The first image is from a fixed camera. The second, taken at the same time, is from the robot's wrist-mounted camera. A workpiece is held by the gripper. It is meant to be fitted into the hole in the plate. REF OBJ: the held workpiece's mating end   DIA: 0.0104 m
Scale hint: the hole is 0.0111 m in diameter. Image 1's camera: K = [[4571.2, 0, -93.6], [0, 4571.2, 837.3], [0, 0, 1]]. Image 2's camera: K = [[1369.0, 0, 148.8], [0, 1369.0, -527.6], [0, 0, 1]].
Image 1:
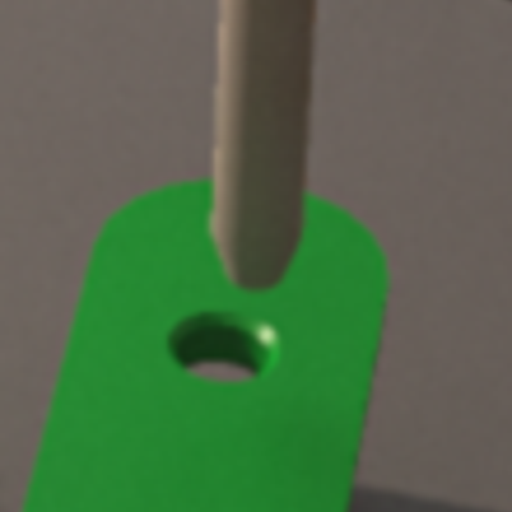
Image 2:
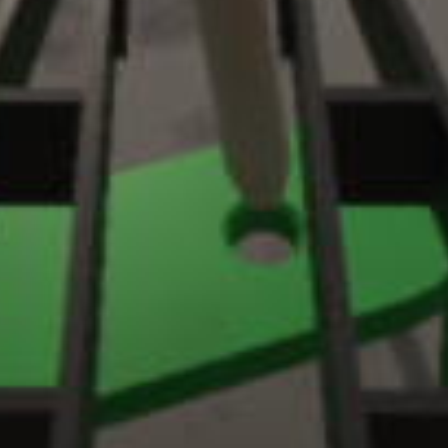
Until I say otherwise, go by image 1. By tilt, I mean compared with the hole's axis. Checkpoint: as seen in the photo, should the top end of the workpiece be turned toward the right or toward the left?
right
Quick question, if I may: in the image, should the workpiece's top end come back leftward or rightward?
It should come back 2.5° rightward.
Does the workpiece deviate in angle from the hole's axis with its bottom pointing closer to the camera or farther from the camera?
Farther
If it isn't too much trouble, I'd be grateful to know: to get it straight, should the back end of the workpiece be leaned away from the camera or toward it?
Away
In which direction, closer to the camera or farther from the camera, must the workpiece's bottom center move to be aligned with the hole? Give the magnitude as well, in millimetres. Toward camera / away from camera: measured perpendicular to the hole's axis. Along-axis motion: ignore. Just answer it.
Farther, 1.2 mm
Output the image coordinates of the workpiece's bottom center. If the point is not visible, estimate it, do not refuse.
(255,271)
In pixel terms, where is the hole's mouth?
(223,346)
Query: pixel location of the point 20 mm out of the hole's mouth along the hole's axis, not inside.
(237,206)
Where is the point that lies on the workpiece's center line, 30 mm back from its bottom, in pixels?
(265,67)
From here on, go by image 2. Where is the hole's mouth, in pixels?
(263,231)
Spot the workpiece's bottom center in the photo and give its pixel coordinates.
(262,190)
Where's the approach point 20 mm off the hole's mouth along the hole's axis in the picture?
(260,134)
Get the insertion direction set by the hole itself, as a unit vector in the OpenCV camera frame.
[0.05, 0.93, 0.35]
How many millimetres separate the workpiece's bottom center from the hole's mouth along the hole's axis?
12.1 mm
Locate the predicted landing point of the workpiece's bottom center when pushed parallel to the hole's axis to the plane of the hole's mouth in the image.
(264,248)
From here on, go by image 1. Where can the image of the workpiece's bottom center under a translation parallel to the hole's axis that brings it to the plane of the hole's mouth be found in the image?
(247,354)
